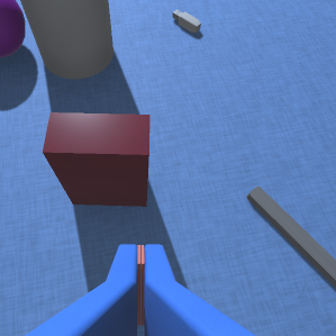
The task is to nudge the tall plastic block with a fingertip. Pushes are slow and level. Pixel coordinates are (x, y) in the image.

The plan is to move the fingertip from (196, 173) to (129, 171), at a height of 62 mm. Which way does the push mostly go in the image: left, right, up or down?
left

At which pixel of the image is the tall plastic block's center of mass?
(105, 166)

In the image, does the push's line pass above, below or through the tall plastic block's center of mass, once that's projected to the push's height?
Below it

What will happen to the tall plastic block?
It slides, and turns clockwise by about 15° (seen from above).
